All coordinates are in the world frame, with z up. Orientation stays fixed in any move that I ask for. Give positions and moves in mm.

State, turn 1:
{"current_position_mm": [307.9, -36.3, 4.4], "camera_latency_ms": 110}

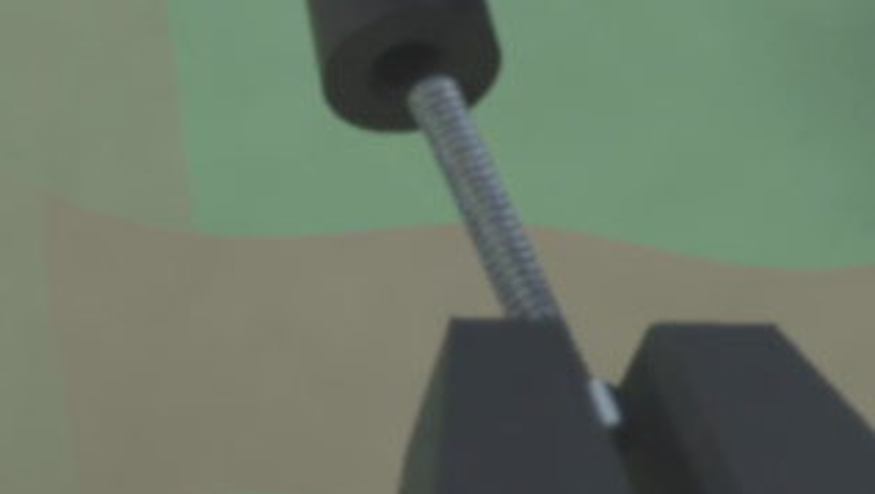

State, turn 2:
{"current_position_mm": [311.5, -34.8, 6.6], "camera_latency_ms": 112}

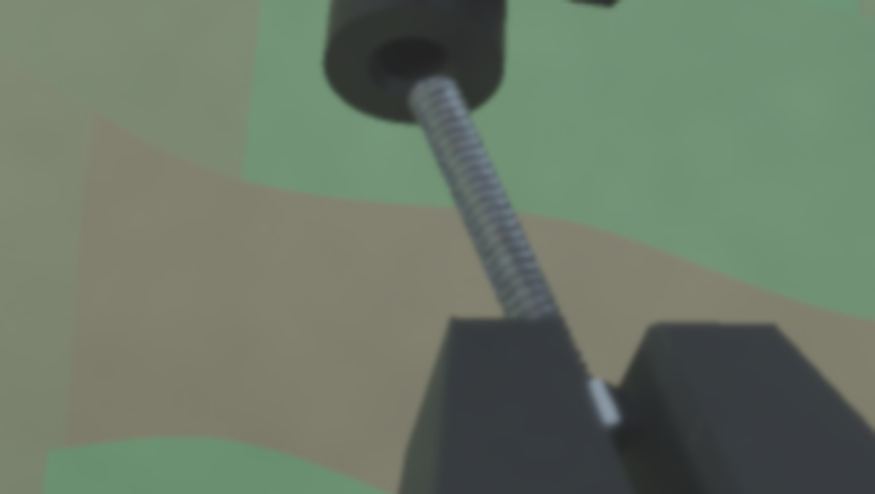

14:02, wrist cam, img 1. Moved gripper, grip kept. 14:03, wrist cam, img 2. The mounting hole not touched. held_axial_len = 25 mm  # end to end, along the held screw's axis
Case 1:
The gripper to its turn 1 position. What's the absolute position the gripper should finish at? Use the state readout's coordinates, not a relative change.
[307.9, -36.3, 4.4]

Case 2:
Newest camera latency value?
112 ms
